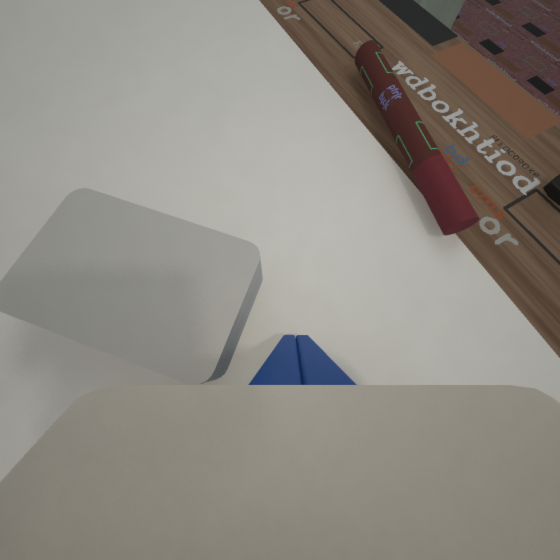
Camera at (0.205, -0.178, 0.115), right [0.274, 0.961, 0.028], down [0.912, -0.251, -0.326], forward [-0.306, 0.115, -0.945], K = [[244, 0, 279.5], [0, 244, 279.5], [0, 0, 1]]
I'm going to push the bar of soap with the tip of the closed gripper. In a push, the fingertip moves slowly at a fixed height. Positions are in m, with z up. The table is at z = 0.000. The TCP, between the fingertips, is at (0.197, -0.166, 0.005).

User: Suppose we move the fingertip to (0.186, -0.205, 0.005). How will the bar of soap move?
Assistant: It slides, and turns clockwise by about 20° (seen from above).

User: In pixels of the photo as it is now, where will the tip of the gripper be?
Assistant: (201, 338)

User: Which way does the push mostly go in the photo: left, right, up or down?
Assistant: left

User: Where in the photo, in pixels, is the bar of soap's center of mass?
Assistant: (148, 284)

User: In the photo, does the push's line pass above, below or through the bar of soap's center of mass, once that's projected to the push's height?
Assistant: Below it
